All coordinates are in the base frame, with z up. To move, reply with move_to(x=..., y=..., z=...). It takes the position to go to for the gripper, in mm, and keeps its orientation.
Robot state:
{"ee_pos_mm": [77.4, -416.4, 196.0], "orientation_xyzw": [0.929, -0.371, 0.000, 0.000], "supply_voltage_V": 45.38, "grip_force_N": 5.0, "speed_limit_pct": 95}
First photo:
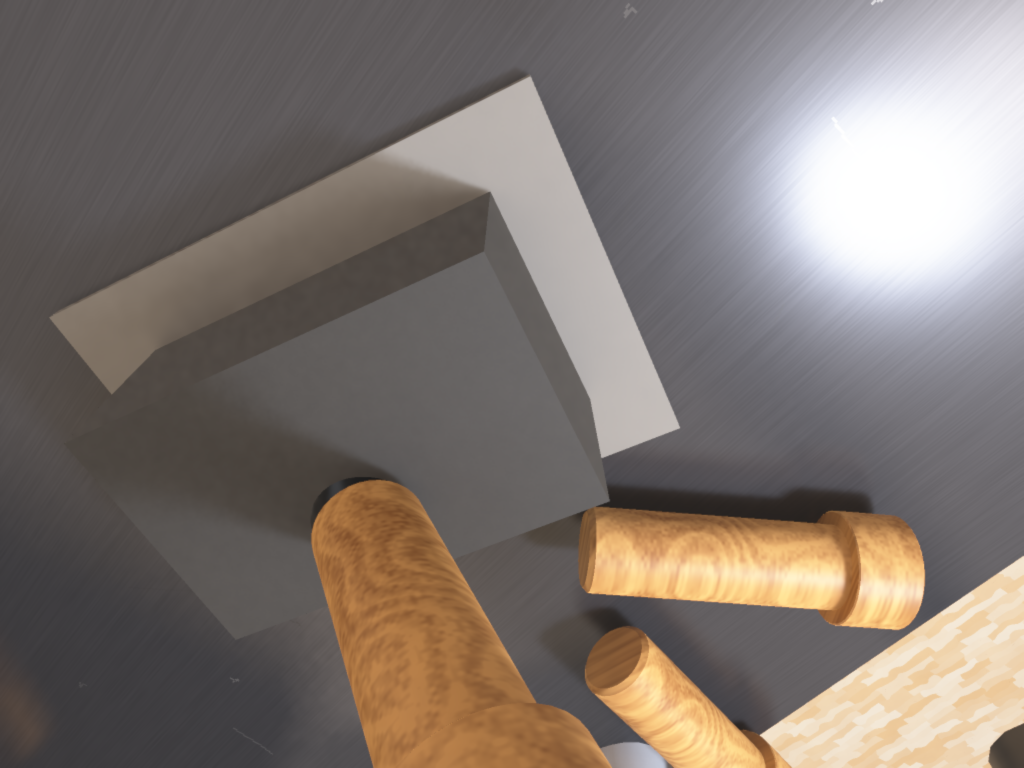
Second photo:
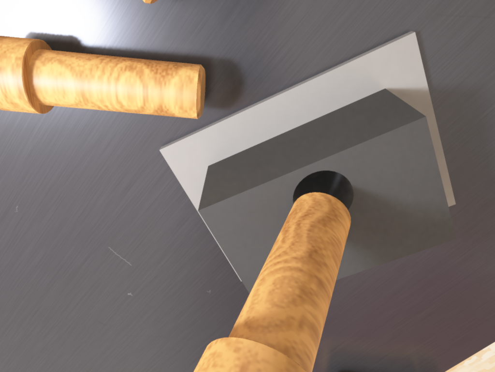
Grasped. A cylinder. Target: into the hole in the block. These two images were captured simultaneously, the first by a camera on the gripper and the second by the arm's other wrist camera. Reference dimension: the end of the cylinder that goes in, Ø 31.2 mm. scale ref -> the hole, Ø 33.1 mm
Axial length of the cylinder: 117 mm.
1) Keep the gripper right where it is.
move_to(x=77.4, y=-416.4, z=196.0)
